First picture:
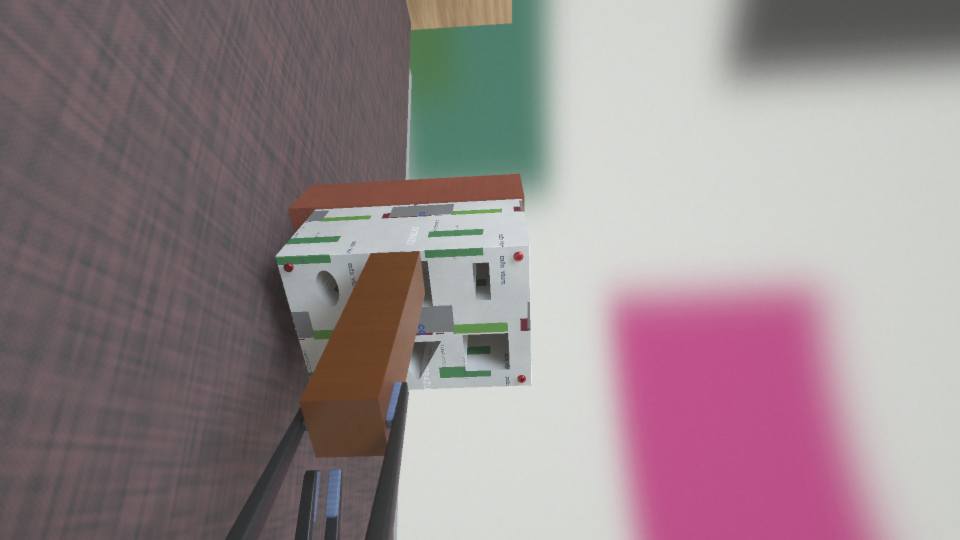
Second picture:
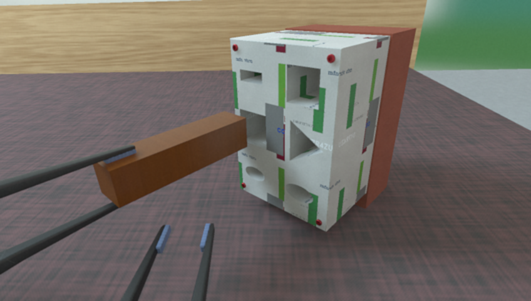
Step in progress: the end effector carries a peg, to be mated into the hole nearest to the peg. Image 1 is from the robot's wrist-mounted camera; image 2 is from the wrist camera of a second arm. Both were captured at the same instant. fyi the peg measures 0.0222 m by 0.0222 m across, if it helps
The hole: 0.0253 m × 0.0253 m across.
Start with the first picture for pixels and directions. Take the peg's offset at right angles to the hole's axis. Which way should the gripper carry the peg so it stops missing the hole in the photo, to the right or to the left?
It should carry it to the right.
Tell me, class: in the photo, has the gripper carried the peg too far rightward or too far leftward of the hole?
It has carried it too far leftward.
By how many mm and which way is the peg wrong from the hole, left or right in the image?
4.2 mm left
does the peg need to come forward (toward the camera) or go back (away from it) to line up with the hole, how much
back, 9.4 mm
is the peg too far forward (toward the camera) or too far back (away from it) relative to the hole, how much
too far forward, 9.4 mm
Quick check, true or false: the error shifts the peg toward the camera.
True
